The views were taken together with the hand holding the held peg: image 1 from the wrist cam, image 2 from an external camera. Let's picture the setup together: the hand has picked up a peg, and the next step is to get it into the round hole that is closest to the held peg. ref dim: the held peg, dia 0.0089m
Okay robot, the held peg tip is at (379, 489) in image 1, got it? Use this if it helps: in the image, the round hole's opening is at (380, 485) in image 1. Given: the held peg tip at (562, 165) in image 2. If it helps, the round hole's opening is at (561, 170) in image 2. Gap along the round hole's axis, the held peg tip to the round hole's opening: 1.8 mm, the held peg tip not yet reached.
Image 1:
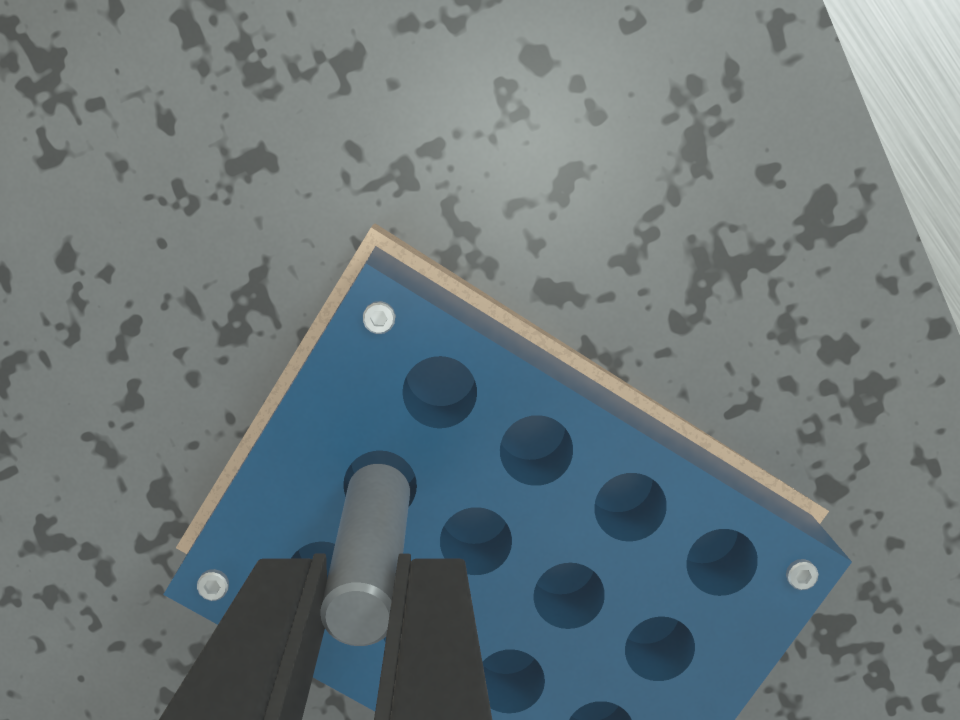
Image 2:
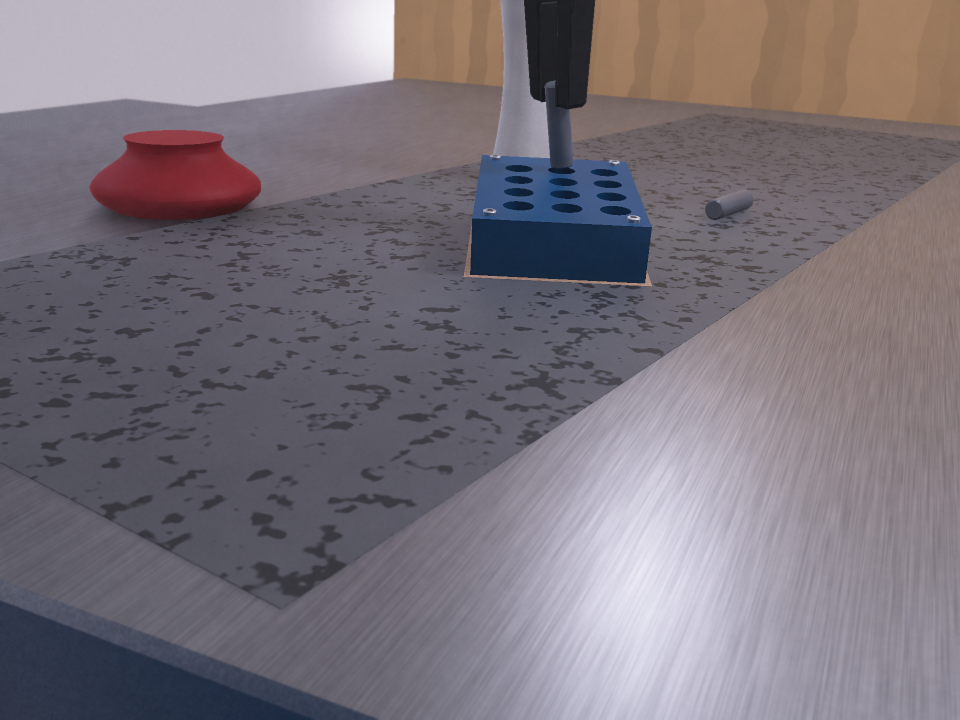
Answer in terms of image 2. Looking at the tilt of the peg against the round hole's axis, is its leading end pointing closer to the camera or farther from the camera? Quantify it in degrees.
Farther, 4°

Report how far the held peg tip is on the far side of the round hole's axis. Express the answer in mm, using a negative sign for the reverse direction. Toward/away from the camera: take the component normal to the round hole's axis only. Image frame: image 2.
0.0

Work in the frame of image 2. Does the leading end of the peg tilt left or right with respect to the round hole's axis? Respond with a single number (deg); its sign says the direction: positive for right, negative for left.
8

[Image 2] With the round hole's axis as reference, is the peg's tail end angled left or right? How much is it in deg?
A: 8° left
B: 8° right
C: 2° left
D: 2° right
A
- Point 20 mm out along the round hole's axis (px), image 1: (370, 537)
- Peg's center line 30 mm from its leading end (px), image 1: (359, 609)
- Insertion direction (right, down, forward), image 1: [-0.02, -0.22, 0.97]
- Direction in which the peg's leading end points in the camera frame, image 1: [0.00, -0.37, 0.93]
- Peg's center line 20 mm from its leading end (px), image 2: (558, 114)
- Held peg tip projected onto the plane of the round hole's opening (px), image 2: (561, 170)
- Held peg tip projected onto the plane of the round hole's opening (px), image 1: (380, 485)
